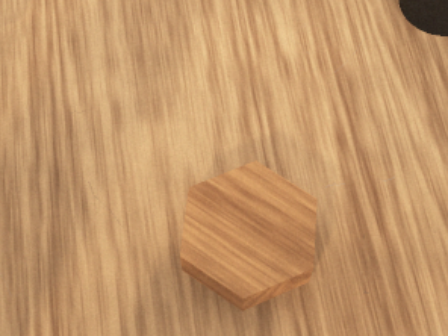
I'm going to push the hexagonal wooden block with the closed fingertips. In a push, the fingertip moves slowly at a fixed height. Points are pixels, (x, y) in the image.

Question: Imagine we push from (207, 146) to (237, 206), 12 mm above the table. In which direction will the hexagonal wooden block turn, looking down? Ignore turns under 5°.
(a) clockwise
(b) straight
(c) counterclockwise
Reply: b
